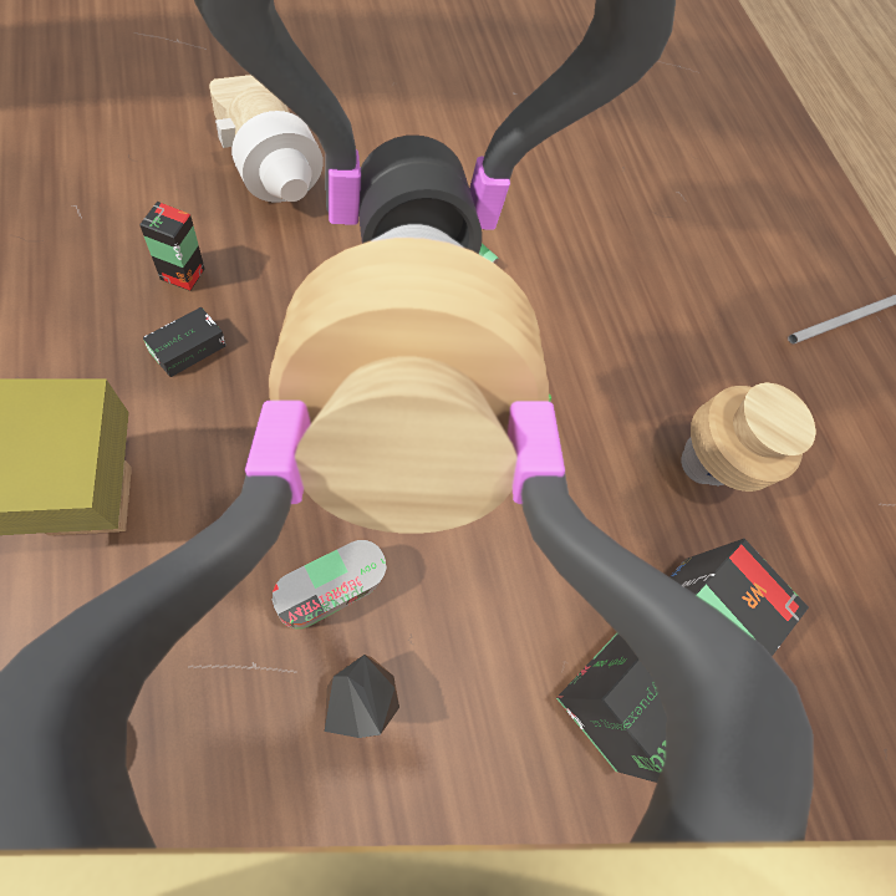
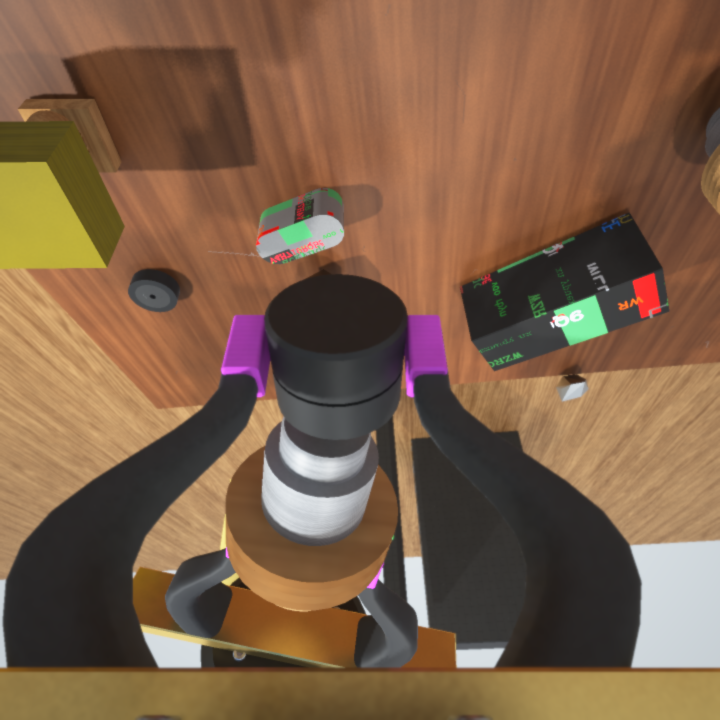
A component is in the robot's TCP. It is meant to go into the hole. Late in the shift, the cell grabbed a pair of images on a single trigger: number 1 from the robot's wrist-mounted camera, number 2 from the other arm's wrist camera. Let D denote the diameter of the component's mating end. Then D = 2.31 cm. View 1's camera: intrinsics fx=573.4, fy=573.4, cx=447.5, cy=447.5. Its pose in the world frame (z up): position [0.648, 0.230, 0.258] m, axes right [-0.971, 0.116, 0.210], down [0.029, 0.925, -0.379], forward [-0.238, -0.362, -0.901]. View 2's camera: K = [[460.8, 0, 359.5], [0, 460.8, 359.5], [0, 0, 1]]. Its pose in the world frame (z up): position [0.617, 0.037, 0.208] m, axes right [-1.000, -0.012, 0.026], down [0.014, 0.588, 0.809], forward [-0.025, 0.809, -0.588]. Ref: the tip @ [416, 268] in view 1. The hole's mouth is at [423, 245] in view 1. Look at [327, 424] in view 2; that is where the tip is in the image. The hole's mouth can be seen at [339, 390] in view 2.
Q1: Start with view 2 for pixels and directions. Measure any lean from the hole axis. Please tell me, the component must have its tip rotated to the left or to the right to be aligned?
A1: To the left.
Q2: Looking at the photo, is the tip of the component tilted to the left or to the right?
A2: To the right.
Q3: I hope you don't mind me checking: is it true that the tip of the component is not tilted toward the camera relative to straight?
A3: Yes
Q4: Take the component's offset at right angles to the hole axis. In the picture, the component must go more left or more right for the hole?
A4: More right
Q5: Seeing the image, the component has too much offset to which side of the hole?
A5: The left
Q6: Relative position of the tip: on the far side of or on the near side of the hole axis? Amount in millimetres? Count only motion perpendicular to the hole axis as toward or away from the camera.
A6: 1.2 mm to the near side
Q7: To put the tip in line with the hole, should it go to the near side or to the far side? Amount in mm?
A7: 1.2 mm to the far side
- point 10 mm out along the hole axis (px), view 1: [428, 272]
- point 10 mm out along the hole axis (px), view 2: [339, 418]
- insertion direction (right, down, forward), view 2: [0.01, -0.74, -0.67]
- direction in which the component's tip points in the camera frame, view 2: [0.17, -0.79, -0.58]
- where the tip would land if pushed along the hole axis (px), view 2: [325, 395]
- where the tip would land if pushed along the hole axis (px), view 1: [411, 239]
